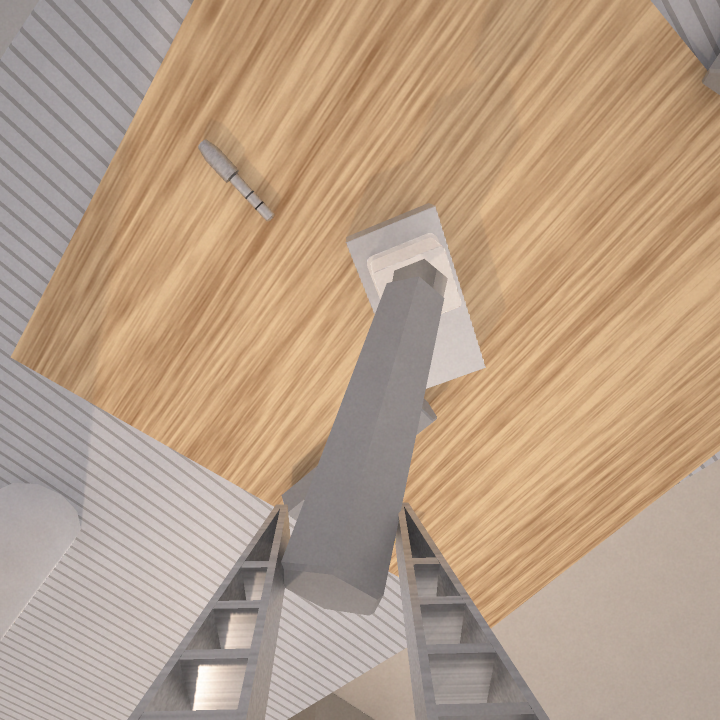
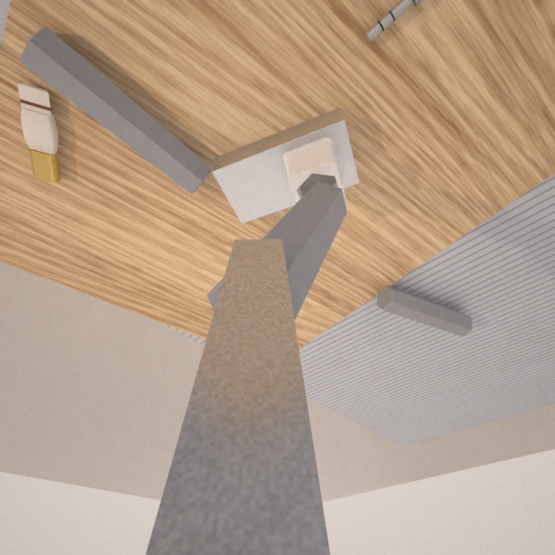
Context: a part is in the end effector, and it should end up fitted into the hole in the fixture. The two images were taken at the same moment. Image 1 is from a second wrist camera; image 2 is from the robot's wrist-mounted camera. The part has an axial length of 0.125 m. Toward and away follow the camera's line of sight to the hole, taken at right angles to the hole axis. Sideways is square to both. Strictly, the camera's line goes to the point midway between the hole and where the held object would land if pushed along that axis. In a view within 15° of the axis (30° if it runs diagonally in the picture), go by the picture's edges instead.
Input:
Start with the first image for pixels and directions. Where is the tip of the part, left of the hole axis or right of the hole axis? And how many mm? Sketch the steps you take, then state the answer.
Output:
Tip at [412, 302], hole at [418, 289]
Gap along the axis ≈ 23.5 mm
Pushed straight in, it lands at [406, 289]
Its miss has a component of 10.3 px left
Scale that way ≈ 2.05 px/mm
Offset = 10.3 / 2.05 = 5.0 mm
Final answer: Left, 5.0 mm
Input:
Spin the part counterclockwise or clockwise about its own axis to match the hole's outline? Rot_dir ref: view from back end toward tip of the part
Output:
Counterclockwise
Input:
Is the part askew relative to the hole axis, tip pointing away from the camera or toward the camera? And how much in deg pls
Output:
Toward, 11°
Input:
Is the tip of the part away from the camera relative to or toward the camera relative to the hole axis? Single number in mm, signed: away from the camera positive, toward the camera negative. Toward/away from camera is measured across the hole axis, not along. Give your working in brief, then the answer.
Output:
The first image: tip at [412, 302], hole at [418, 289]
The second image: tip at [324, 204], hole at [318, 192]
Let g be the gap along the axis, d the offset away from the first image's camera, and s the offset to the right in the first image
s ≈ -5.0 mm
In the first image it looks 3.5 mm out along the axis: 0.28 g + 0.96 d + 0.04 s = 3.5
In the second image it looks 7.9 mm out along the axis: 0.53 g + 0.19 d + 0.82 s = 7.9
Solving: g = 23.7 mm, d = -3.1 mm
Final answer: -3.1
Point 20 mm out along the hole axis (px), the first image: [424, 300]
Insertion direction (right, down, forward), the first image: [-0.02, -0.39, 0.92]
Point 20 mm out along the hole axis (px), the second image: [322, 209]
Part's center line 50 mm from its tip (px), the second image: [304, 232]
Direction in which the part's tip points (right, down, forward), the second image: [0.31, -0.46, 0.83]
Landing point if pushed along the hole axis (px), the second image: [319, 184]
